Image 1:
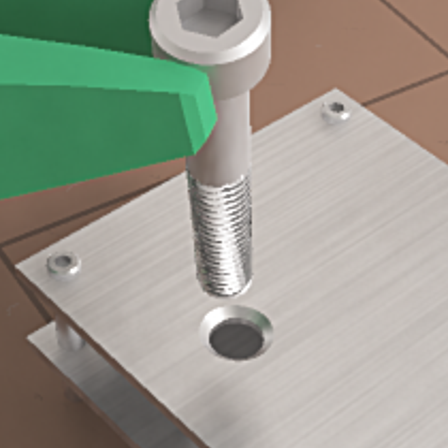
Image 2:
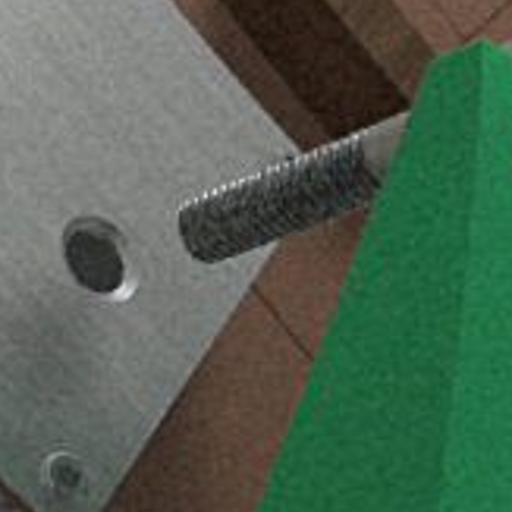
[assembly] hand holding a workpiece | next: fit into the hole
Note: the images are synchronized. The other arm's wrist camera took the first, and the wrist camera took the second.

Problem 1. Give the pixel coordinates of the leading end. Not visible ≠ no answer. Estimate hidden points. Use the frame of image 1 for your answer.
[225, 276]

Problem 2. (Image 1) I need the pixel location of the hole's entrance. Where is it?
[236, 332]

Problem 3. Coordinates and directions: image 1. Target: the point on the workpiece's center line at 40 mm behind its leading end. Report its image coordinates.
[213, 76]

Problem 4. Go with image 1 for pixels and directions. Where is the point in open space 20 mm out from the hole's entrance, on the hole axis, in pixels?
[242, 234]

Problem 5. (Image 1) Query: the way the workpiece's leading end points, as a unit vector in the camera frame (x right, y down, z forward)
[0.02, 0.39, 0.92]

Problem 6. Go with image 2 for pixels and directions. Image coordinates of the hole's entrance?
[100, 258]

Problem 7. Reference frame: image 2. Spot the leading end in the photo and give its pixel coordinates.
[196, 233]

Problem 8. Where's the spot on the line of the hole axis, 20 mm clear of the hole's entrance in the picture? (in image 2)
[199, 196]

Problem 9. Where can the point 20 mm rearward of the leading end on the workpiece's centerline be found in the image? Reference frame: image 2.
[339, 178]

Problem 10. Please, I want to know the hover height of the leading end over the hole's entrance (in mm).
14.8 mm

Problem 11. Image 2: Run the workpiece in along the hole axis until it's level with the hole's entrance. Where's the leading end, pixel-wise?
[124, 276]

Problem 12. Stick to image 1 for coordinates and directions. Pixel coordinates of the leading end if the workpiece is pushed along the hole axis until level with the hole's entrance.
[222, 347]

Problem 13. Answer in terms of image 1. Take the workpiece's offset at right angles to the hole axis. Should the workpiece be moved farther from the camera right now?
Yes

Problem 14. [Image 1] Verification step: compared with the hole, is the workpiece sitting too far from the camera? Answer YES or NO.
NO

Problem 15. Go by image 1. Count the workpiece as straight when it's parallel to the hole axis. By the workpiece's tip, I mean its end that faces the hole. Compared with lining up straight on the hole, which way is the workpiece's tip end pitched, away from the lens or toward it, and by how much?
Away from the lens, 12.7°

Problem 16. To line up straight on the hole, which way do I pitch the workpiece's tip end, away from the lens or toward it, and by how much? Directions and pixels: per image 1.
Toward the lens, 12.7°

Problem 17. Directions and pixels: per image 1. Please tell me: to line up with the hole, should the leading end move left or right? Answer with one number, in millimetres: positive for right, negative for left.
2.1

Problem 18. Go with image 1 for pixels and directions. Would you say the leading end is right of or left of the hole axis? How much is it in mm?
left, 2.1 mm

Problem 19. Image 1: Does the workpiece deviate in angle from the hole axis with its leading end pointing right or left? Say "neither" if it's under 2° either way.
right

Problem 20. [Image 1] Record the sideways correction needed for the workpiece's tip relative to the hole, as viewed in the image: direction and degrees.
Left, 3.0°
